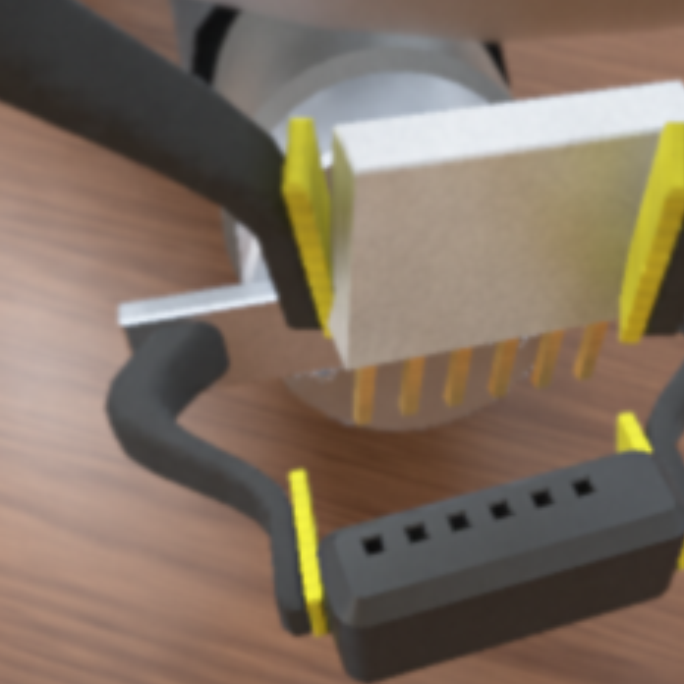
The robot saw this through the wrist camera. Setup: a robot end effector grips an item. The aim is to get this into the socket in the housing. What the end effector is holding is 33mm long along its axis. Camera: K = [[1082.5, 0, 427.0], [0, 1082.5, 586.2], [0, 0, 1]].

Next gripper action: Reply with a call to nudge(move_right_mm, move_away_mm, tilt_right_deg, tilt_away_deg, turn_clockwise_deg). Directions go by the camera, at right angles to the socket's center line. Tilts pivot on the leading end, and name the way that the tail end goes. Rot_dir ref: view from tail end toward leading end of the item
nudge(1.2, -6.5, -6, -1, 1)

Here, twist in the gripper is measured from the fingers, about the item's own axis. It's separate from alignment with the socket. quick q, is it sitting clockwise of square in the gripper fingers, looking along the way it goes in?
no

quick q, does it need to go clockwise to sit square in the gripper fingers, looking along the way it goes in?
yes
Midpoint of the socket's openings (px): (480, 515)
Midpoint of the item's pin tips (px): (475, 395)
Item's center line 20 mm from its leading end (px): (504, 247)
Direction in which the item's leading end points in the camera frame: [-0.10, 0.53, 0.84]
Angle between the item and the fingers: 21°

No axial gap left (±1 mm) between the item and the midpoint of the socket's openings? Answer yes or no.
No
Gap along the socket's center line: 13 mm
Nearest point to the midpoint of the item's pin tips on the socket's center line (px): (484, 443)
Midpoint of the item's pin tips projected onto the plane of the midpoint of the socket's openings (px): (472, 469)
